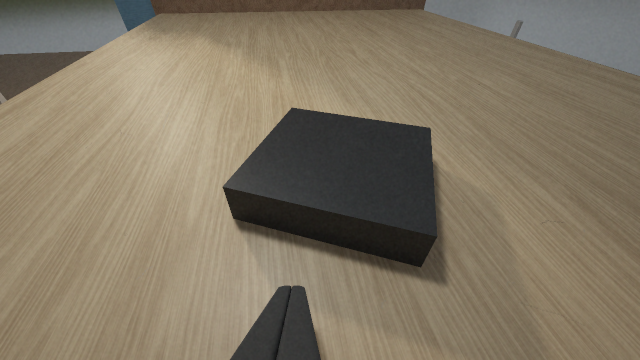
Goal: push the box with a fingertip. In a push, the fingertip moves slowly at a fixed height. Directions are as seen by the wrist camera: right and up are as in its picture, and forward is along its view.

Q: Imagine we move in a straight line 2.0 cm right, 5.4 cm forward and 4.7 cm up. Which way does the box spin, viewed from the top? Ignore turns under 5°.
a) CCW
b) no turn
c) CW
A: b
